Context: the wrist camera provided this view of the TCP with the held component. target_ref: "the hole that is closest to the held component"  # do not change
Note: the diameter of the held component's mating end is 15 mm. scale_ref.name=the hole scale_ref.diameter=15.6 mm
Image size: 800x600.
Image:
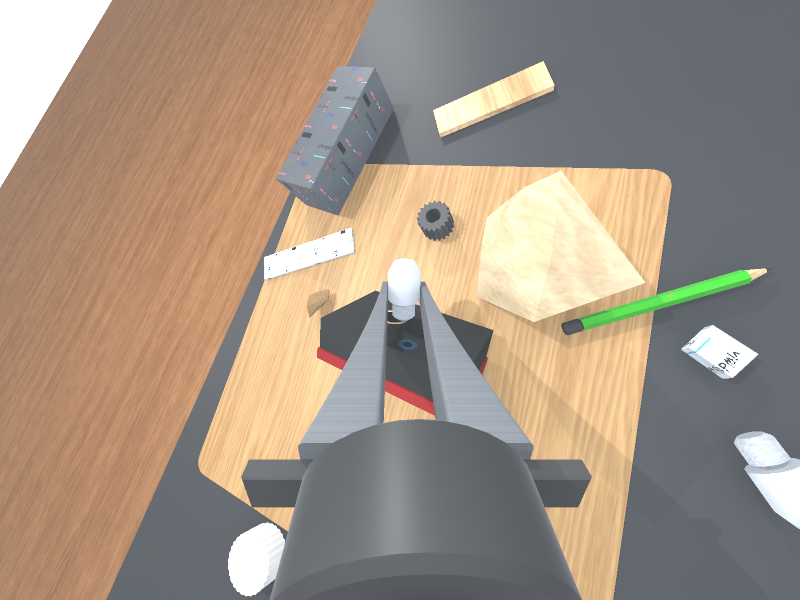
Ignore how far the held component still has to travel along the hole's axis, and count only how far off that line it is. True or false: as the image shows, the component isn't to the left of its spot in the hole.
True

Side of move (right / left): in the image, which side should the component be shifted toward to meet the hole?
Left

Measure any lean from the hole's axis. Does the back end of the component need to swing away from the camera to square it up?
Yes

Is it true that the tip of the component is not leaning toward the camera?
Yes

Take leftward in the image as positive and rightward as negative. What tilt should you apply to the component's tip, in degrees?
6°

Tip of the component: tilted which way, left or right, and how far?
6° to the right
